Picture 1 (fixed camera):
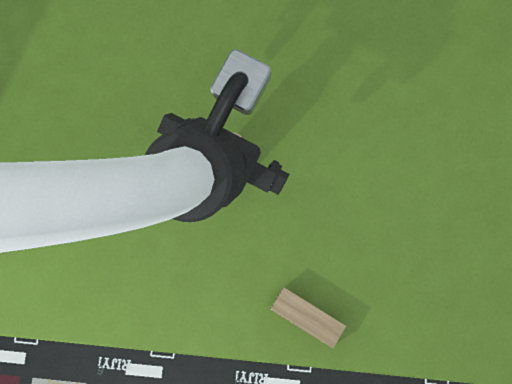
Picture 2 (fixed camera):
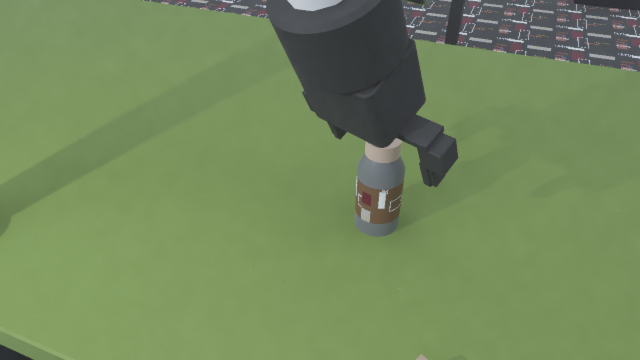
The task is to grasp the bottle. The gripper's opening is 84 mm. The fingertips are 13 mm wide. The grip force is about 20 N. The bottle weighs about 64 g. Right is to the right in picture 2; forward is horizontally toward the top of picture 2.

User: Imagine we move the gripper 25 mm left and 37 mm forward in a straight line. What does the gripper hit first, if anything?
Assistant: The bottle
